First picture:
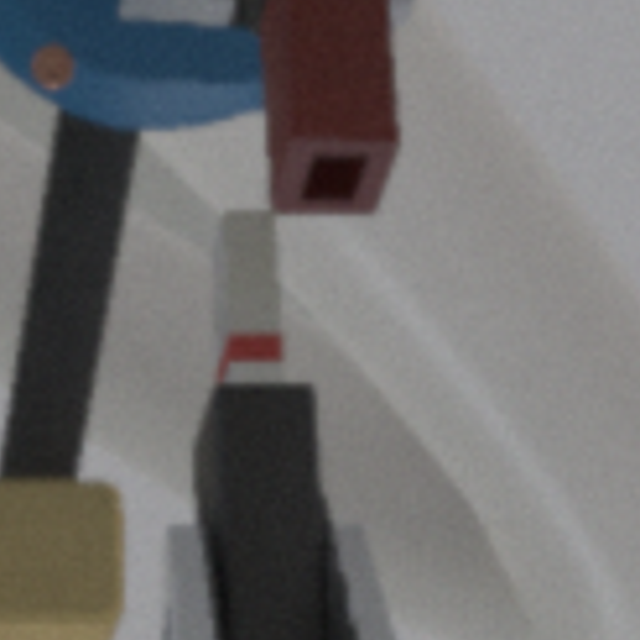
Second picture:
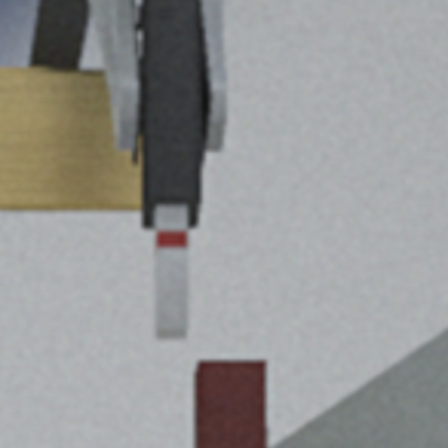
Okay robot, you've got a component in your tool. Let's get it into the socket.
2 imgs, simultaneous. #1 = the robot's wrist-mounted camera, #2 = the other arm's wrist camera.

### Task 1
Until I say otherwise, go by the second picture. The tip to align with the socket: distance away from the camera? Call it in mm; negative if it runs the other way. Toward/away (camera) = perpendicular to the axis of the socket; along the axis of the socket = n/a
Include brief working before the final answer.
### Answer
The second picture: tip at (171,334), socket at (228,368)
The first picture: tip at (242,229), socket at (333,179)
Let g be the gap along the axis, d the offset away from the second picture's camera, and s the offset to the right in the second picture
s ≈ -7.3 mm
In the second picture it looks 4.6 mm out along the axis: 0.98 g - 0.22 d = 4.6
In the first picture it looks 3.2 mm out along the axis: 0.86 g - 0.49 d + 0.14 s = 3.2
Solving: g = 4.6 mm, d = -0.6 mm
=> 0.6
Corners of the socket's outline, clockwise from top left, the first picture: (312,155), (369,156), (353,202), (298,201)
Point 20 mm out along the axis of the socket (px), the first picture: (348,410)
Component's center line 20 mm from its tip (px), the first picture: (254,465)
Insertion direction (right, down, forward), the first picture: [-0.01, -0.94, 0.34]
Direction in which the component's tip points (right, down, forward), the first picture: [-0.01, -0.94, 0.34]
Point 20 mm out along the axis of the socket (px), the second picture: (227,219)
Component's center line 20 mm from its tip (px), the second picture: (170,186)
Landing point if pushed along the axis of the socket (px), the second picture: (171,368)
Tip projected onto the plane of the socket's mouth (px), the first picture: (240,179)
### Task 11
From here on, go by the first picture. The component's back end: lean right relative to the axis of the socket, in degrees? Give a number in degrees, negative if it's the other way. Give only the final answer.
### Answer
0
